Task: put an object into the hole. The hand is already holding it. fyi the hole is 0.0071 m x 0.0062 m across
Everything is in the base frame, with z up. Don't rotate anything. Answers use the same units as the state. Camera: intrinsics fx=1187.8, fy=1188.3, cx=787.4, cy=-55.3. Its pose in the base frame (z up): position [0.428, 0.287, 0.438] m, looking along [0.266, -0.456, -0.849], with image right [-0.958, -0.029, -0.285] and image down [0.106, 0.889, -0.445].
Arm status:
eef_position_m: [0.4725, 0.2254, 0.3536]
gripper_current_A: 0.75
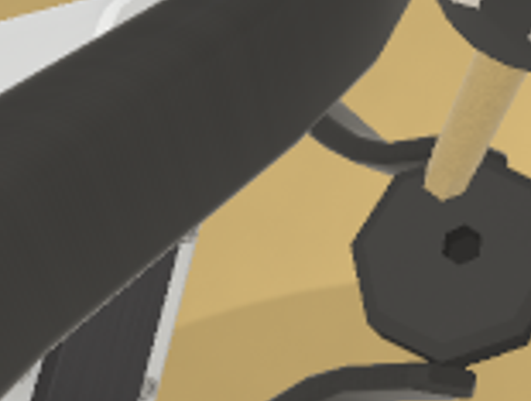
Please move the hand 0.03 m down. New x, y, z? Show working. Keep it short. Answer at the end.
Now at [0.4725, 0.2254, 0.3536]
Move by [0.0000, 0.0000, -0.0300]
x: 0.4725 + 0.0000 = 0.4725
y: 0.2254 + 0.0000 = 0.2254
z: 0.3536 - 0.0300 = 0.3236
Answer: [0.4725, 0.2254, 0.3236]
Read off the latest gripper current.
0.75 A
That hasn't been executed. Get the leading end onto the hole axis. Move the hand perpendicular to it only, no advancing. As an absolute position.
[0.4725, 0.2282, 0.3536]
